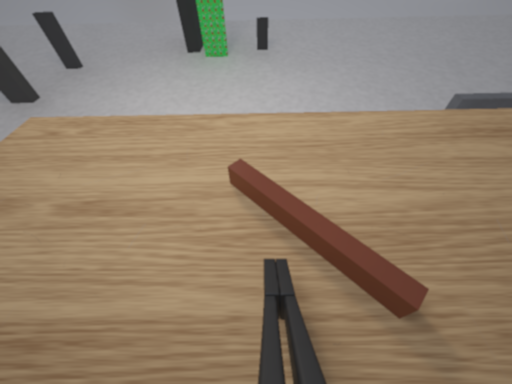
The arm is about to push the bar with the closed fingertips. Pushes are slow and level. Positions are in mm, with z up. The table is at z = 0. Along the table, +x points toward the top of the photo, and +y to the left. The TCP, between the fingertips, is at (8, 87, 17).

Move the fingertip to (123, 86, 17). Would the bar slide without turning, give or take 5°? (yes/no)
no

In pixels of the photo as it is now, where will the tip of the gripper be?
(269, 155)

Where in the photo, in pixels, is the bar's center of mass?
(304, 222)

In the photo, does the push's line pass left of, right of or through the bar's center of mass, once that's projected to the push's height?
Left of it
